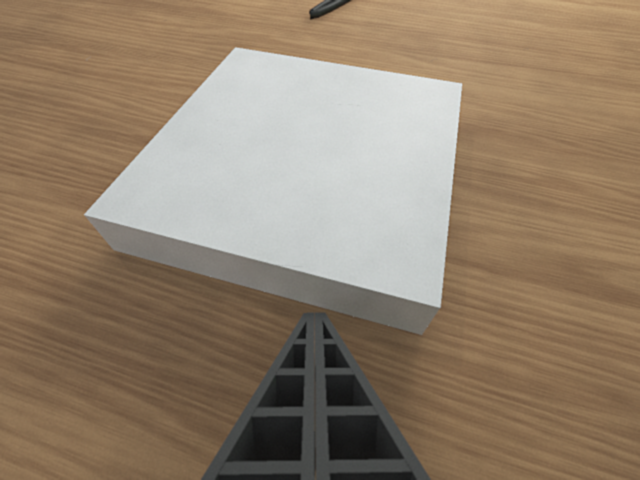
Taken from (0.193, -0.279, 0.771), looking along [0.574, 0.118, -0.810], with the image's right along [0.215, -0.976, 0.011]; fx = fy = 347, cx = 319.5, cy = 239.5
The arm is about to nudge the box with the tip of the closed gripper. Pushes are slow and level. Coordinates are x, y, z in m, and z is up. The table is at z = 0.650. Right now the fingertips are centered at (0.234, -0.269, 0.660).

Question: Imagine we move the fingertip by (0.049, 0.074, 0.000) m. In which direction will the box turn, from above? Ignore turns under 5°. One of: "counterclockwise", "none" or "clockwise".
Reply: clockwise

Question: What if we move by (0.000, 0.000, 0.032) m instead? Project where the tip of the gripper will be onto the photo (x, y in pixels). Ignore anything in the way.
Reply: (314, 289)

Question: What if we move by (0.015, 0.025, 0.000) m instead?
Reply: (257, 281)

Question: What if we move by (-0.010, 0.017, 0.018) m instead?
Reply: (246, 331)

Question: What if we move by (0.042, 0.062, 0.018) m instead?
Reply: (180, 176)
